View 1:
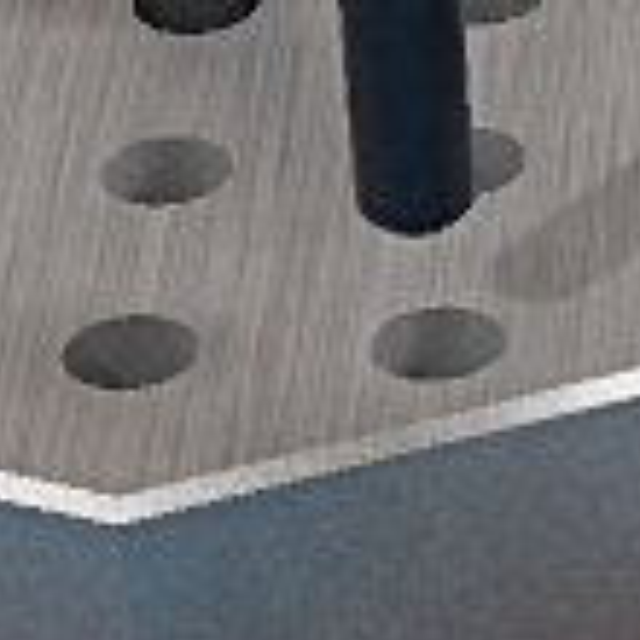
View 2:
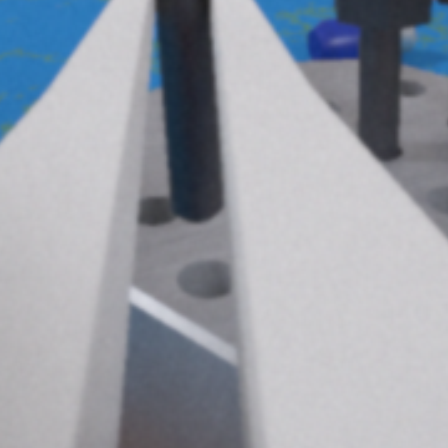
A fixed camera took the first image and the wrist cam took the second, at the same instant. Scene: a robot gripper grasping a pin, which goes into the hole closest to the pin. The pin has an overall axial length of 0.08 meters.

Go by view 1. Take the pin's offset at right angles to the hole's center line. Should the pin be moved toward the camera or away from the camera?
away from the camera

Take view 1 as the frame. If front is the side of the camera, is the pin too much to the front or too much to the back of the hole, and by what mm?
Too much to the front, 1.5 mm.

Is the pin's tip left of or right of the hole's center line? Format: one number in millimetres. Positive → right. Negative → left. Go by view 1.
-0.8

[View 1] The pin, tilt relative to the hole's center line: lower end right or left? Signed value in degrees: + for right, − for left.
-1
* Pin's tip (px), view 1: x=416, y=215
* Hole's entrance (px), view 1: x=437, y=343
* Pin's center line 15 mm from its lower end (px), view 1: x=405, y=66
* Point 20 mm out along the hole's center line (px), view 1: x=418, y=143
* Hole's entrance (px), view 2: x=207, y=278
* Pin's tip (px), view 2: x=198, y=213
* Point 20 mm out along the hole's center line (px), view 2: x=206, y=183
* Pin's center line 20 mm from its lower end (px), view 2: x=191, y=117
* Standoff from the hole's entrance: 13.9 mm
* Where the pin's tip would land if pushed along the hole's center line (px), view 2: x=199, y=279
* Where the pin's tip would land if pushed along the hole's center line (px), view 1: x=429, y=353
